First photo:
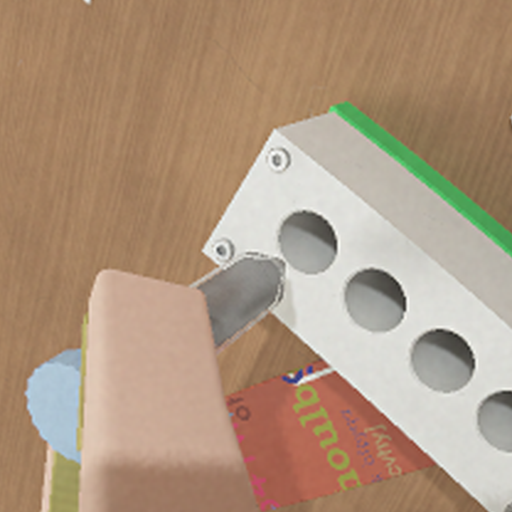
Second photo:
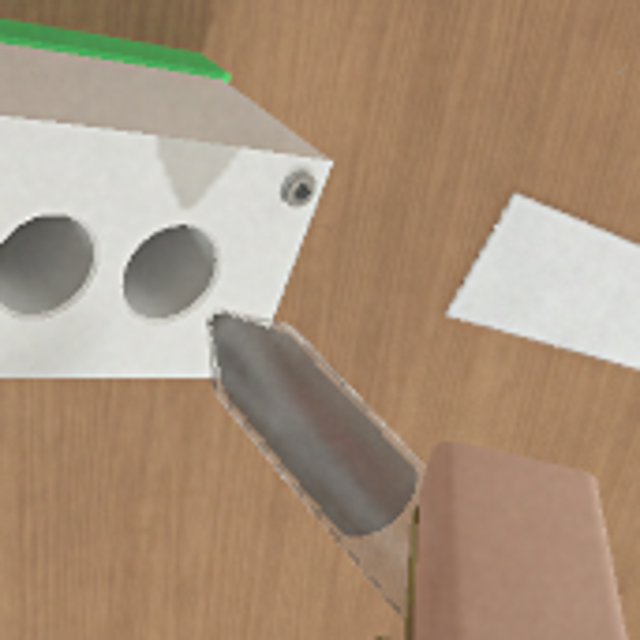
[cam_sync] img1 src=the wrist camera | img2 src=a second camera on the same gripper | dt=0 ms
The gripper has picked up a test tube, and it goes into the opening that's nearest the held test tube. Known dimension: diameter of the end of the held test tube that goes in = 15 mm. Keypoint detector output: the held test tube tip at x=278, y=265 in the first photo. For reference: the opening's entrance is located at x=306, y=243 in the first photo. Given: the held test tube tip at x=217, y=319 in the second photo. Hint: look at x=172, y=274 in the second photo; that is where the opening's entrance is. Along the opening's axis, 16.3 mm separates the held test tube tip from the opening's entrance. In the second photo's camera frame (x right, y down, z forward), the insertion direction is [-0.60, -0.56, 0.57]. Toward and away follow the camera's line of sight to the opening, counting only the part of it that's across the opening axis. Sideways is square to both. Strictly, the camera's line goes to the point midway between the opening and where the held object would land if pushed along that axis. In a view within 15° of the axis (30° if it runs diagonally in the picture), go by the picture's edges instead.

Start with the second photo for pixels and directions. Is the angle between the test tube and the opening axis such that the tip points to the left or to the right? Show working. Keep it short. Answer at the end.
Tip at x=217, y=319
50 mm back along its center line: x=392, y=517
If it were straight, that would be at x=408, y=513
The difference has a component of 13.5 px to the left
At about 7.88 px/mm, that's 13.5 / 7.88 = 1.7 mm
Its tail end leans asin(1.7 / 50) = 2° that way, so its tip points to the right
Final answer: right

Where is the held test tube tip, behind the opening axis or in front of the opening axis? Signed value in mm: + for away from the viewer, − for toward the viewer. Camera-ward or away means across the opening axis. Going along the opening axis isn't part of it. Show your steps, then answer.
The second photo: tip at x=217, y=319, opening at x=172, y=274
The first photo: tip at x=278, y=265, opening at x=306, y=243
Let g be the gap along the axis, d the offset away from the second photo's camera, and s the offset to the right in the second photo
s ≈ 0.3 mm
In the second photo it looks 9.7 mm out along the axis: 0.65 g + 0.76 d = 9.7
In the first photo it looks 1.1 mm across the axis (down is positive): -0.98 d - 0.21 s = 1.1
Solving: g = 16.3 mm, d = -1.2 mm
Final answer: -1.2

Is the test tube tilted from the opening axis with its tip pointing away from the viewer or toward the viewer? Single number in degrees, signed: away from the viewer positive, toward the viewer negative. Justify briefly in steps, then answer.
If it were straight, the test tube would be seen about 43° from end-on
It's seen about 42° from end-on
Its tail end leans 43 - 42 = 1° toward the viewer, so its tip points away from the viewer
Final answer: 1

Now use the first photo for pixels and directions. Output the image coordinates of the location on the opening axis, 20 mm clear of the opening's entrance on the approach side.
x=271, y=264

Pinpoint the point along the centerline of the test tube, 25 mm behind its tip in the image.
x=231, y=299

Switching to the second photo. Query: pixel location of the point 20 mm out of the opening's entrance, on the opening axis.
x=231, y=336

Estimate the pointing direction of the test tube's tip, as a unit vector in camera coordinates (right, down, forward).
[-0.57, -0.57, 0.60]

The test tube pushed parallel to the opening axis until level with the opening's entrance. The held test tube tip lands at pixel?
x=169, y=269

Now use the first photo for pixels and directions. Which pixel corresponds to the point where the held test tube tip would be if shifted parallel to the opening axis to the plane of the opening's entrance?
x=307, y=248
